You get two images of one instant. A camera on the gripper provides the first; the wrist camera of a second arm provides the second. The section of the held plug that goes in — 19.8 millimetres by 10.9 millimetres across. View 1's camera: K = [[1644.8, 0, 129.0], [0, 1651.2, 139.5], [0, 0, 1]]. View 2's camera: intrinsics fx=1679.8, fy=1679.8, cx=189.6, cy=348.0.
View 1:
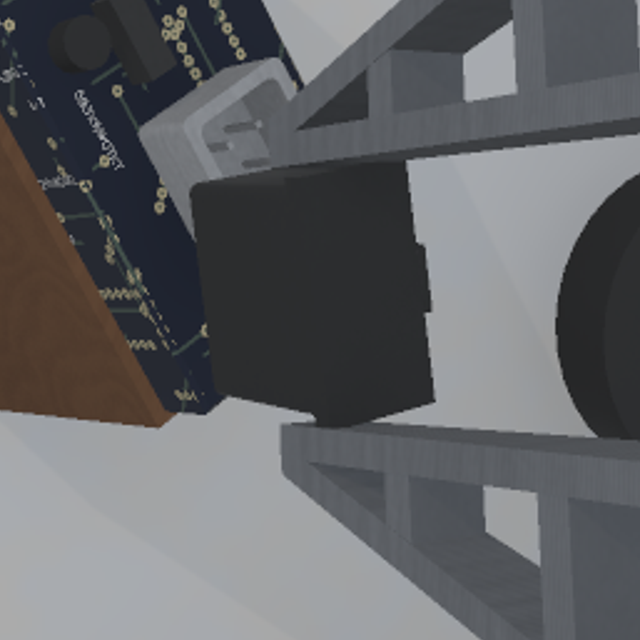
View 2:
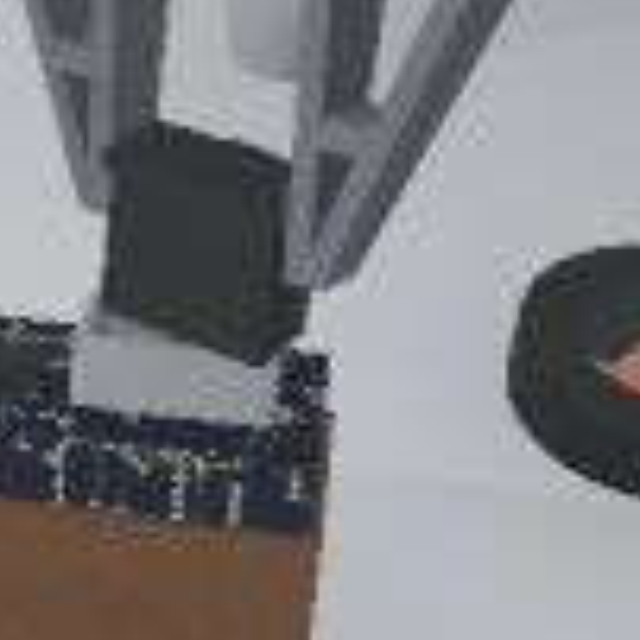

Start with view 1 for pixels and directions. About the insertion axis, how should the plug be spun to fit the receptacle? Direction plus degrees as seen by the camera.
CCW 22°
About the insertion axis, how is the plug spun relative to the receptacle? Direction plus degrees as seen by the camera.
CW 22°
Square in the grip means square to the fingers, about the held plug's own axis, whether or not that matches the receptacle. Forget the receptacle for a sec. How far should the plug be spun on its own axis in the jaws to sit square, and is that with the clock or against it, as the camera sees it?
9 degrees with the clock
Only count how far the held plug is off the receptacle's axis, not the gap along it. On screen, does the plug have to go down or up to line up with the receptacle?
Up
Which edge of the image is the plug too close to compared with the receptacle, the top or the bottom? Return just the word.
bottom
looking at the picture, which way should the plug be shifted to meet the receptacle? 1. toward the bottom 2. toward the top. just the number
2
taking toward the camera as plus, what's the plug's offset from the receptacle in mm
+9.3 mm
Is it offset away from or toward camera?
Toward
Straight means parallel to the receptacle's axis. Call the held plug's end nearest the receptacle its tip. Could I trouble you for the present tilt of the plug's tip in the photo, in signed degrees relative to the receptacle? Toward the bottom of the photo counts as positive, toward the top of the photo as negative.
-4°
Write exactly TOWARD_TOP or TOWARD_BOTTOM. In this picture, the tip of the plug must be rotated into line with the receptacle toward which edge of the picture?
TOWARD_BOTTOM
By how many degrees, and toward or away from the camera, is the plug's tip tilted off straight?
2 degrees, away from the camera.
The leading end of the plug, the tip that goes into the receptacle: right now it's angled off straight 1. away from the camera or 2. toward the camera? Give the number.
1
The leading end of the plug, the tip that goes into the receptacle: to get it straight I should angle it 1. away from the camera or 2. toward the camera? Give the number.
2
